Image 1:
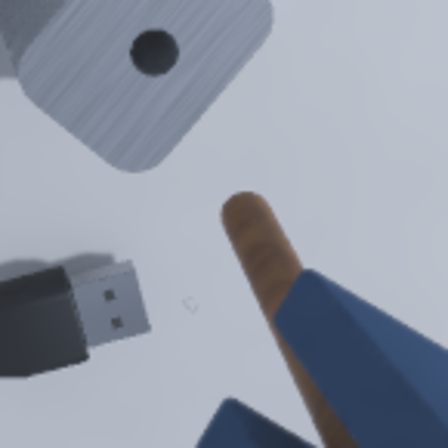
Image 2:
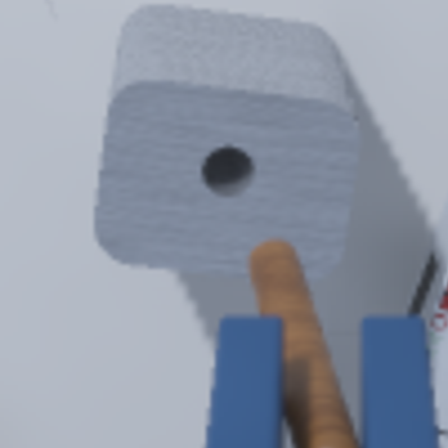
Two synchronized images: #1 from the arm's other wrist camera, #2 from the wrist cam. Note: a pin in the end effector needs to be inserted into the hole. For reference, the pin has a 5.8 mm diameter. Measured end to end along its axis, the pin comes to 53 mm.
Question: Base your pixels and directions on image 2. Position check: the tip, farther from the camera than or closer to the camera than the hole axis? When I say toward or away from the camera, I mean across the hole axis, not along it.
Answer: closer
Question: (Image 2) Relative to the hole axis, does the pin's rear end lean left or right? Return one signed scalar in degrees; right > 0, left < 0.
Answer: 4
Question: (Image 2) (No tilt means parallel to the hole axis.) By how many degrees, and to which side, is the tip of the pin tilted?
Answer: 4° to the left
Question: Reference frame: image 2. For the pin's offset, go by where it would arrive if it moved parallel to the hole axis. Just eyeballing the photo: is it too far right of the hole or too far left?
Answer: It's too far right.
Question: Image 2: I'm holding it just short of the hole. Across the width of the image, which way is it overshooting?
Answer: To the right.
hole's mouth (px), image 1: [154, 52]
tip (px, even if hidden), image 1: [244, 212]
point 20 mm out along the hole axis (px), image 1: [185, 94]
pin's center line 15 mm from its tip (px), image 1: [277, 277]
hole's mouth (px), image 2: [228, 171]
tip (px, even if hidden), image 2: [273, 261]
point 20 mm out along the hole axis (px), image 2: [230, 221]
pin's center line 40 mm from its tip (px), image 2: [317, 416]
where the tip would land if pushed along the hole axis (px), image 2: [261, 142]
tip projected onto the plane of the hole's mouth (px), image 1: [161, 92]
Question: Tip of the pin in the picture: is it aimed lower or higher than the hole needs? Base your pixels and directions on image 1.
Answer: higher
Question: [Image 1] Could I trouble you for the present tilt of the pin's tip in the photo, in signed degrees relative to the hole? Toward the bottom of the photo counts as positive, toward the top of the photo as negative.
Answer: -3°
